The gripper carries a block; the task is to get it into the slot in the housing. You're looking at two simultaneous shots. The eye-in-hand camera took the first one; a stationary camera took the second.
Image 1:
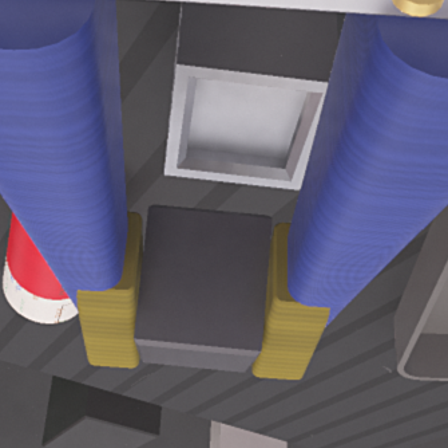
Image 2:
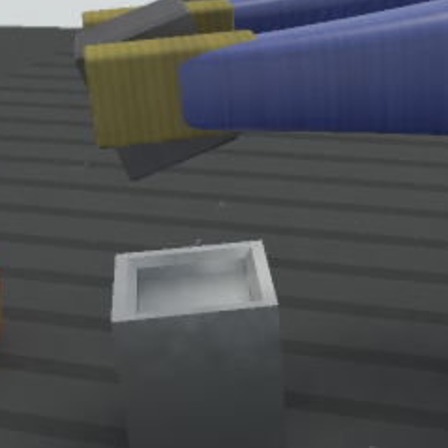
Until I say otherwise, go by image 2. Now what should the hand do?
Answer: Swing the block's rear end 17 degrees right, pivoting on its leading end. Turn it 4 degrees clockwise, as seen from its rear end. Shift the block 0.7 mm left and 7.1 mm toward the camera. Then slide it straight in.
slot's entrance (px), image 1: (244, 133)
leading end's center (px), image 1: (208, 228)
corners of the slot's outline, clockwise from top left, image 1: (196, 85), (311, 98), (285, 175), (185, 163)
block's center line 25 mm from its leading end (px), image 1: (196, 345)
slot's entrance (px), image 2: (192, 278)
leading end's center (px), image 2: (181, 145)
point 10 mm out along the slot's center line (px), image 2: (187, 236)
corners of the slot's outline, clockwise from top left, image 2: (136, 260), (243, 250), (253, 297), (134, 309)
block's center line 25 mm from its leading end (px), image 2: (133, 35)
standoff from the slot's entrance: 28.2 mm
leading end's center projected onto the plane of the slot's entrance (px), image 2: (193, 264)
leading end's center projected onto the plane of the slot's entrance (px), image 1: (213, 127)
